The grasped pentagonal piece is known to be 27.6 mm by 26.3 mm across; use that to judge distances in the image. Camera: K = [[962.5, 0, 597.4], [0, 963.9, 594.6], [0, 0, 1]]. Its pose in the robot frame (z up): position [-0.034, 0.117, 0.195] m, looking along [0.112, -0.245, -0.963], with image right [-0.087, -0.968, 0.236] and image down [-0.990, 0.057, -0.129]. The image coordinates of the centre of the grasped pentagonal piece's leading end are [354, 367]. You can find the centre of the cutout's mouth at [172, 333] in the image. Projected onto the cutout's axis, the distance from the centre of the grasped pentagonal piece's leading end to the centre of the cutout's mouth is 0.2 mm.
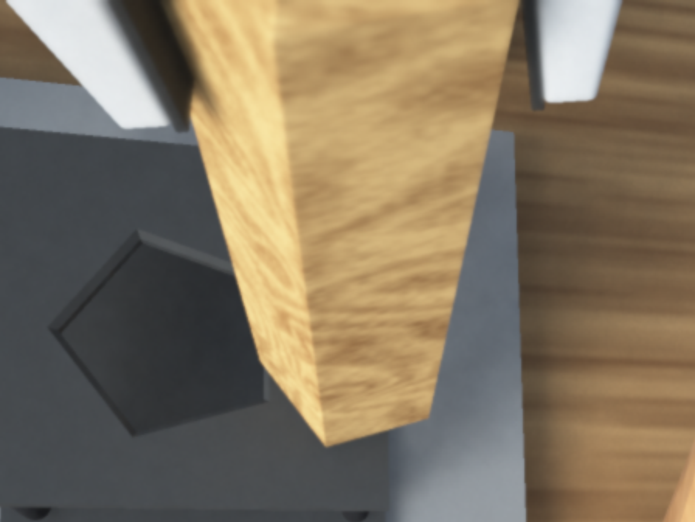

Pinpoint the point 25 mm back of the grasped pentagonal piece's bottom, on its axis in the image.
[352, 303]
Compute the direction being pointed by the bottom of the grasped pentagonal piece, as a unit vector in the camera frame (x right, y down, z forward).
[-0.24, 0.13, 0.96]
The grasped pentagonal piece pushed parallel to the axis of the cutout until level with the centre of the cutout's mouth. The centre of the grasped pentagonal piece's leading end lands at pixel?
[354, 367]
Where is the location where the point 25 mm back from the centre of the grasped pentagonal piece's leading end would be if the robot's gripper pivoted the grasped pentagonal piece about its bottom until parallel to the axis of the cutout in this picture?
[352, 303]
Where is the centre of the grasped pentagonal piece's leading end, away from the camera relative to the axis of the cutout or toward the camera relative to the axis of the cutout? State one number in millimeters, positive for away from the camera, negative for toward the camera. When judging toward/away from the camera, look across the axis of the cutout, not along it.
-10.7
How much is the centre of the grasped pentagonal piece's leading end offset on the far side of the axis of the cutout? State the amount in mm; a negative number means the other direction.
-10.7
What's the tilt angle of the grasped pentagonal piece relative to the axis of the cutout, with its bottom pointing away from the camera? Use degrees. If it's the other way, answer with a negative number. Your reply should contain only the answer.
0.0
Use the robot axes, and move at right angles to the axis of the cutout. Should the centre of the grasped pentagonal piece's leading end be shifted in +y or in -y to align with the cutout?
+y
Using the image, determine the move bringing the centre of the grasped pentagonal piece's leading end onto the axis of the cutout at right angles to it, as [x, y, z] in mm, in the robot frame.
[5.6, 27.5, 0.0]
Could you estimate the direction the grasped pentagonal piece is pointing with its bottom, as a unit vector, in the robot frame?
[0.00, 0.00, -1.00]
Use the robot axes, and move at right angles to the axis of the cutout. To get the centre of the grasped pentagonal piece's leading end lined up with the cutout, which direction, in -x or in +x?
+x
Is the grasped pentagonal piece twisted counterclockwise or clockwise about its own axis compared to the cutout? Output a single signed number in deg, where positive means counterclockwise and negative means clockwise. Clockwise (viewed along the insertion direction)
0.0
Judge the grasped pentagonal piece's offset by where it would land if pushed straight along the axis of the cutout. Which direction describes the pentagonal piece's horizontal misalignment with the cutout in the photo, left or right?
Right
